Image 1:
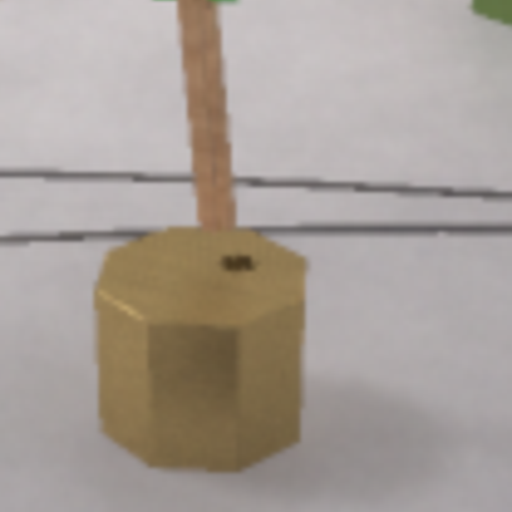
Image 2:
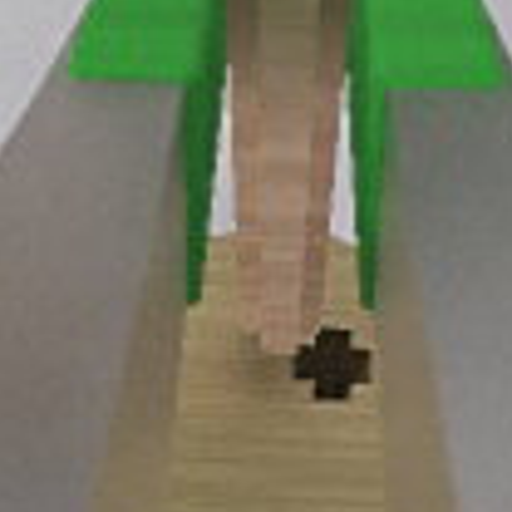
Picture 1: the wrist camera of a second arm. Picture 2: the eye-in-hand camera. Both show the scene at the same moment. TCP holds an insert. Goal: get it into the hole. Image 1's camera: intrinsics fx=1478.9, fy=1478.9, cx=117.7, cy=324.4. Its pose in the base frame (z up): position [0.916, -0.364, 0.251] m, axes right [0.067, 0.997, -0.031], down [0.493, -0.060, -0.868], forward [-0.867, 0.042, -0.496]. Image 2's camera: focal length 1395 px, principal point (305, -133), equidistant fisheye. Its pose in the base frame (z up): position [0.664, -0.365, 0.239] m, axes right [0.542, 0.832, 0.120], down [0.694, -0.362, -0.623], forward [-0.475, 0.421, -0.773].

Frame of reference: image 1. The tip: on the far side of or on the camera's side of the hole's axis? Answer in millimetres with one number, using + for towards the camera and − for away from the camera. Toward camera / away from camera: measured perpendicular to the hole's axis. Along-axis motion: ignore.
-5
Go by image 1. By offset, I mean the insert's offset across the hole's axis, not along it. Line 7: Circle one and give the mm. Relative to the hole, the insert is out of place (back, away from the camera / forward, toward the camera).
Back, away from the camera, 5 mm
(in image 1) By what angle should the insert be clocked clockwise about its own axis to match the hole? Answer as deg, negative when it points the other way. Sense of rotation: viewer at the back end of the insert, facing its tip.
0
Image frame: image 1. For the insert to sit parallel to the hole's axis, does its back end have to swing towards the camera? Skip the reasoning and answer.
Yes
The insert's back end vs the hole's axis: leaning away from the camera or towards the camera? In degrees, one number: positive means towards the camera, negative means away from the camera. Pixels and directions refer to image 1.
-2
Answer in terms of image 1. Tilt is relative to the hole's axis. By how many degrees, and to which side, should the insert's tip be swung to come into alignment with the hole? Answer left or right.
5 degrees, left
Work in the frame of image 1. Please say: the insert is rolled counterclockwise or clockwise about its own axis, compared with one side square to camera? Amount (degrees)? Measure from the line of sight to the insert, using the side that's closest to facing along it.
Can't tell exactly from this view: somewhere between 62 degrees clockwise and 4 degrees counterclockwise. A closer look or another angle would help.
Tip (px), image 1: (217, 225)
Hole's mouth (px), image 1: (238, 263)
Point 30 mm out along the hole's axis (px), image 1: (239, 132)
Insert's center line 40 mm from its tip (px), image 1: (201, 44)
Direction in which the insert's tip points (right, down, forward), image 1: [0.11, 0.88, 0.45]
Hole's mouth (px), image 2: (333, 364)
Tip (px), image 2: (280, 317)
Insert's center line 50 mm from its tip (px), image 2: (287, 48)
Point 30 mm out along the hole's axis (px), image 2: (383, 249)
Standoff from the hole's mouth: 7 mm
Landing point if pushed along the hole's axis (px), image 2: (273, 339)
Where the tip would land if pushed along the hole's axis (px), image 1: (217, 253)
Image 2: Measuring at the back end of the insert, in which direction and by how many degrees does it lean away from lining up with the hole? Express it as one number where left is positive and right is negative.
+5°
